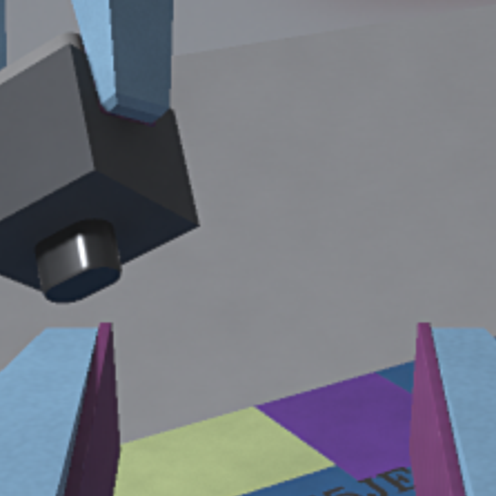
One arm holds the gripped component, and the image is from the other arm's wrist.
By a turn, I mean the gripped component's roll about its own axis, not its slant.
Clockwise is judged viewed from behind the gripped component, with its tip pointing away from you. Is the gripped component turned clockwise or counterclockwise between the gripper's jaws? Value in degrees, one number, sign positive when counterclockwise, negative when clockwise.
15

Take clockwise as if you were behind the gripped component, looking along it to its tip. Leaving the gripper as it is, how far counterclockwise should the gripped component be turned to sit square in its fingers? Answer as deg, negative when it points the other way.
-15

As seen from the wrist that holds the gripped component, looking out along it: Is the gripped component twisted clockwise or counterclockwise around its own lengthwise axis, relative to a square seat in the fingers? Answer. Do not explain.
Counterclockwise

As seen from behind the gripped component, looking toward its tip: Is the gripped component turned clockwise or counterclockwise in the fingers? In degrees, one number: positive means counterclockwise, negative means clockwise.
15
